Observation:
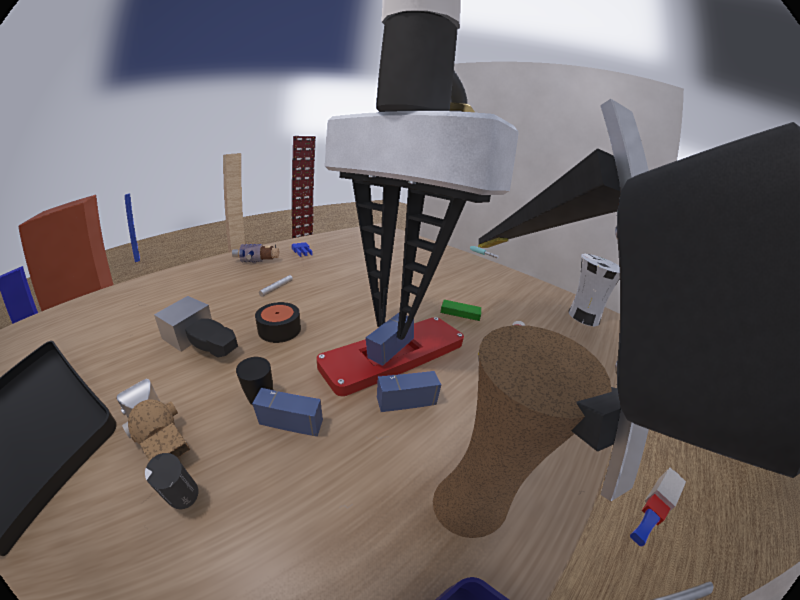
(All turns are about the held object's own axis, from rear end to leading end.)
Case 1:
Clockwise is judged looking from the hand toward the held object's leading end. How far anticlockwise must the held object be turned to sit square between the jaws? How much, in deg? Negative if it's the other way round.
-4
